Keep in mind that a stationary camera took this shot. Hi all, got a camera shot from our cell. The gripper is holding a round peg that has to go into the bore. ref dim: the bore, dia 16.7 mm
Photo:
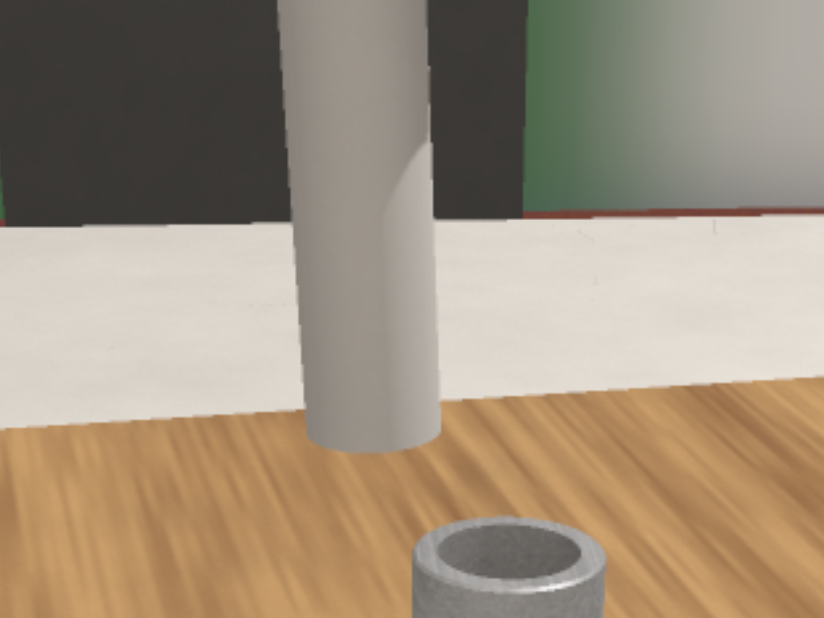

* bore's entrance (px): [509, 551]
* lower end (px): [373, 430]
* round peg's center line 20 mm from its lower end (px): [365, 257]
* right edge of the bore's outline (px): [580, 551]
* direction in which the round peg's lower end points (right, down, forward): [0.01, 0.89, 0.46]
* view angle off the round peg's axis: 71 deg
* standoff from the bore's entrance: 13 mm
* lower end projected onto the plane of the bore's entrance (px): [375, 534]
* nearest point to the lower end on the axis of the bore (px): [511, 445]
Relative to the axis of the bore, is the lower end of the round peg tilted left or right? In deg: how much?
2 deg right
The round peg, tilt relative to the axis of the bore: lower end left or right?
right
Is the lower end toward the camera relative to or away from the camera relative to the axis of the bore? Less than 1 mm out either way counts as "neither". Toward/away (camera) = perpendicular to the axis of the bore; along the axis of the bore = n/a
away
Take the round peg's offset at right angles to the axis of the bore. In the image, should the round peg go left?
No
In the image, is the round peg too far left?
Yes
